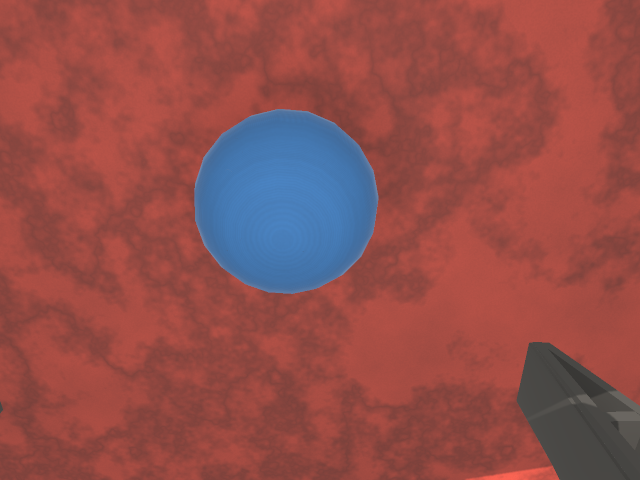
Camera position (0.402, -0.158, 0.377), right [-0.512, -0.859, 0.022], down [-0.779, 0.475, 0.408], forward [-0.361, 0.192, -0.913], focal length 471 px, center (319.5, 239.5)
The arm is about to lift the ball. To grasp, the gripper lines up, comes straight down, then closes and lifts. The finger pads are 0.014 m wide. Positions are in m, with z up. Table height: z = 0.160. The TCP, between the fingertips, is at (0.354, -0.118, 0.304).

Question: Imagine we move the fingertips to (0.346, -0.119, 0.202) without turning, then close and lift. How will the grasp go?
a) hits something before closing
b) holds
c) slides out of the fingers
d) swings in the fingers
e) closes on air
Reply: b

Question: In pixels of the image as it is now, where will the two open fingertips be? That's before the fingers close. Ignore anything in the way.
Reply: (166, 218) and (425, 215)
